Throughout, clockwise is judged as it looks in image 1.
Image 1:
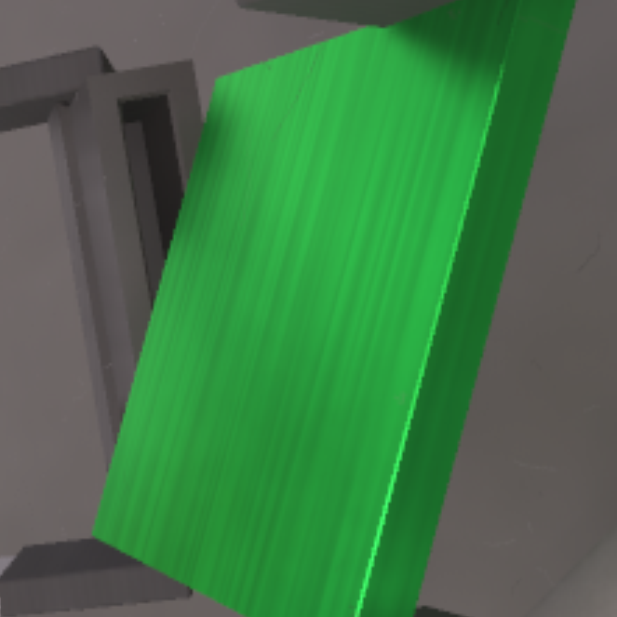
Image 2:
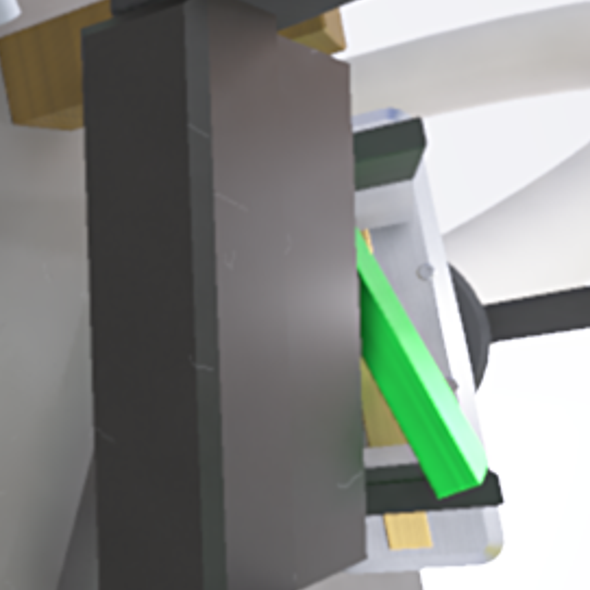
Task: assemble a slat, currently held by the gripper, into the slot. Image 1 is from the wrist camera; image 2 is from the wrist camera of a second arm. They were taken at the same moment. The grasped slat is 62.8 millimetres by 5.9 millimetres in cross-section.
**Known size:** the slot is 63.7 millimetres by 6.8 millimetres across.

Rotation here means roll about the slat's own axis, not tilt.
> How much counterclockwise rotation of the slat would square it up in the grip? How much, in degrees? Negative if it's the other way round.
16.3
